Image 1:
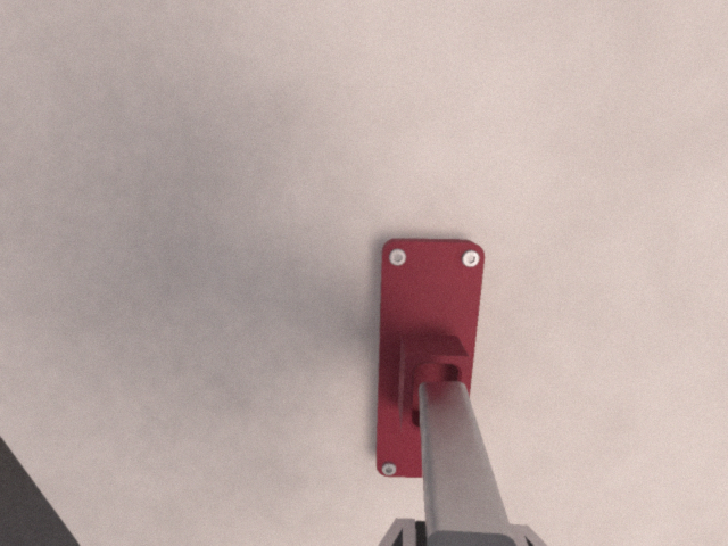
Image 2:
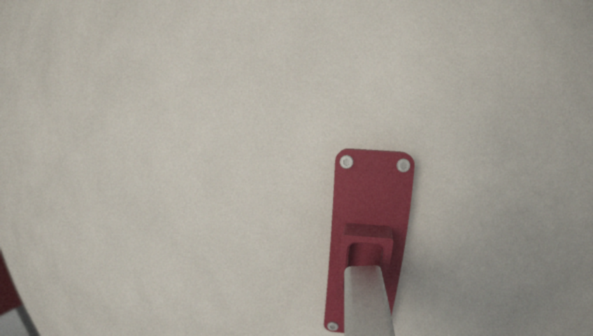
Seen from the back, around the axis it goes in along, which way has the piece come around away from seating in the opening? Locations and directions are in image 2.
Counterclockwise
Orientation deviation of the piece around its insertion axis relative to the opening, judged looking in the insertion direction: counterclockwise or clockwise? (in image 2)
counterclockwise
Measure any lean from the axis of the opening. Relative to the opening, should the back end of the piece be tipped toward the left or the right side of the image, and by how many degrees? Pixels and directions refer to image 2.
Toward the left side, 5.9 degrees
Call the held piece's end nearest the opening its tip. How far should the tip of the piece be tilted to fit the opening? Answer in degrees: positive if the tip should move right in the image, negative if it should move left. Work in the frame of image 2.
+5.9°
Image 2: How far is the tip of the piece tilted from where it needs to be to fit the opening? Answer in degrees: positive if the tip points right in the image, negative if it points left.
-5.9°
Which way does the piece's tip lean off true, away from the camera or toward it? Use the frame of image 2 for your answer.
Toward
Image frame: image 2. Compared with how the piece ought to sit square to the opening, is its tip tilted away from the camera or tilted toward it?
Toward it
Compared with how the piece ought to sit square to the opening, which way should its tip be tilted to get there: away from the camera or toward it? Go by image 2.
Away from the camera
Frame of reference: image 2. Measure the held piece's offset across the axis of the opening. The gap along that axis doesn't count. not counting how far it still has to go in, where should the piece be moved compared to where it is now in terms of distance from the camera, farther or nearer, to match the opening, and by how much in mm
nearer, 2.3 mm
